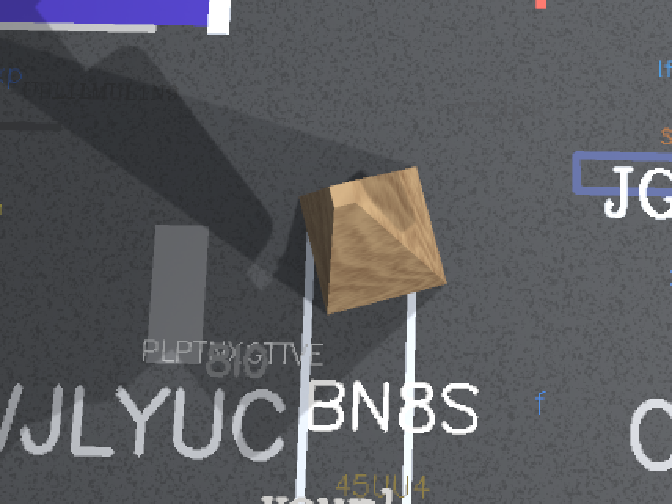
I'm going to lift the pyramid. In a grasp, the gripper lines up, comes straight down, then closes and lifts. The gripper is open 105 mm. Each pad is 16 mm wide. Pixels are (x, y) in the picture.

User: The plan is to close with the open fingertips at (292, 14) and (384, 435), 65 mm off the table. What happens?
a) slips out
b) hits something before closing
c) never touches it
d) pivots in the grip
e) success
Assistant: e
